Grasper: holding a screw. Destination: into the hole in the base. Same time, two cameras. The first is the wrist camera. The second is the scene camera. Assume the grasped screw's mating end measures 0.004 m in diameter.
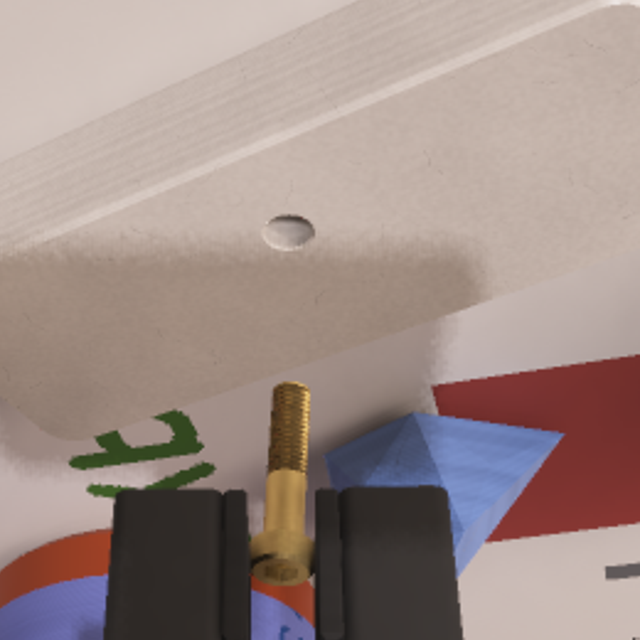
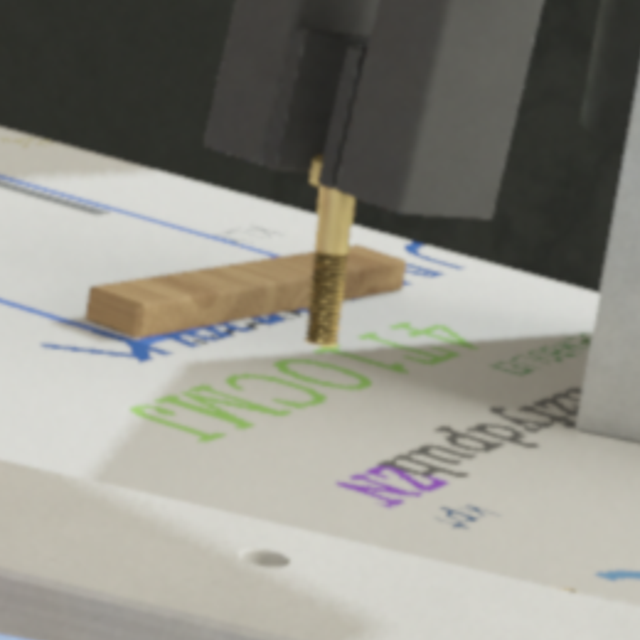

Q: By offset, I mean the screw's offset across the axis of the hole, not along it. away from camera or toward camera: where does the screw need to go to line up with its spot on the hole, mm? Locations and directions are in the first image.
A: away from camera, 3.8 mm
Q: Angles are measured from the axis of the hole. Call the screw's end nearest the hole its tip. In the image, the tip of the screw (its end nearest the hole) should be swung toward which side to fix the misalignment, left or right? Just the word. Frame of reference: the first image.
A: left
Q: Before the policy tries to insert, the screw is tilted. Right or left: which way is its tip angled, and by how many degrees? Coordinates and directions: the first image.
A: Right, 4 degrees
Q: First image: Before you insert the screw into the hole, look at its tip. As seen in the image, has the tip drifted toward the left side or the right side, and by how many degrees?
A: The right side, 4 degrees
